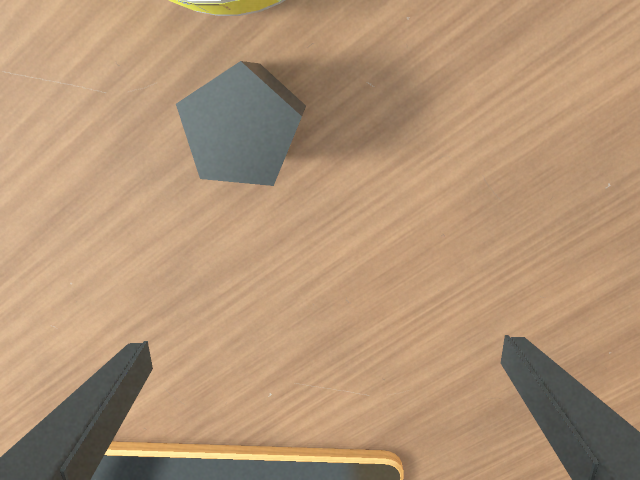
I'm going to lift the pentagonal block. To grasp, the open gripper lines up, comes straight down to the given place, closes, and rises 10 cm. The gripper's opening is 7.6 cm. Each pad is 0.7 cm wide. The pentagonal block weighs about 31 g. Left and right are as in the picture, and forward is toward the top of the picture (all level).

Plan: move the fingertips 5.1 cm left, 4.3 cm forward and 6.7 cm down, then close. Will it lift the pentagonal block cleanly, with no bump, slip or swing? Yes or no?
No
